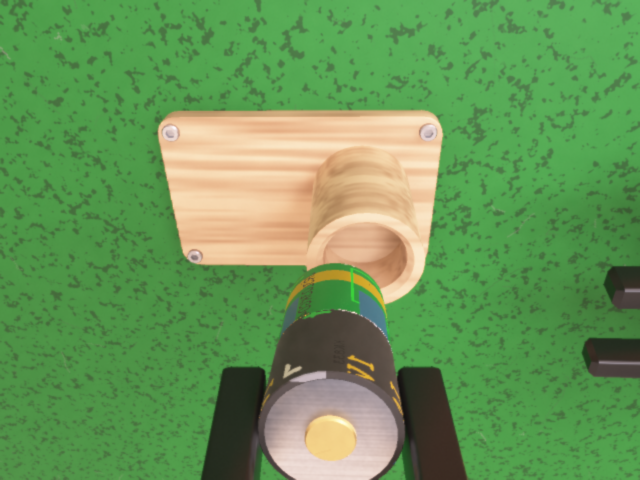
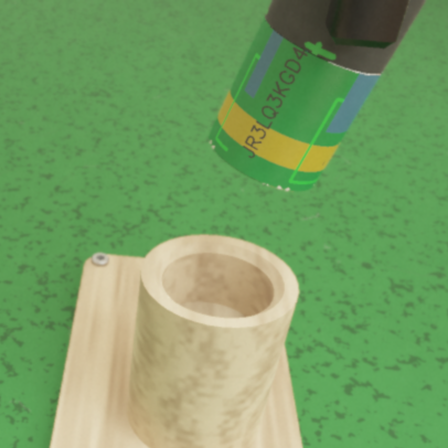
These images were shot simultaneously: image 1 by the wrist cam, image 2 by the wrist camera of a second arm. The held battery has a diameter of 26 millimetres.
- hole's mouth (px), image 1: (365, 263)
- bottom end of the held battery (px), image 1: (335, 307)
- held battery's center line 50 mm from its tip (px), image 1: (330, 436)
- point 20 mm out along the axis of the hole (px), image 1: (367, 306)
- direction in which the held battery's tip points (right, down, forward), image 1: [0.05, -0.33, 0.94]
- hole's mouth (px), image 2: (219, 277)
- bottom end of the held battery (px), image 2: (261, 159)
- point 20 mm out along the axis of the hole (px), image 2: (233, 203)
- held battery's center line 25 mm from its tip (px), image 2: (319, 51)
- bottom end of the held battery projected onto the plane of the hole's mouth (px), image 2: (240, 258)
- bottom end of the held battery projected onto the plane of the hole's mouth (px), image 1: (336, 248)

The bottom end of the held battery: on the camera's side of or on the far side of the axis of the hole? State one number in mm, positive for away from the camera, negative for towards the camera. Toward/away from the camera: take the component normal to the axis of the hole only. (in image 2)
+10

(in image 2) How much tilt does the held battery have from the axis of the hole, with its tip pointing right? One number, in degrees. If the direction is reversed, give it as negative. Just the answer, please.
-15.7

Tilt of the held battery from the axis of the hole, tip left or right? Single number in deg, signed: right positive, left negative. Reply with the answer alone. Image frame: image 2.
-15.7
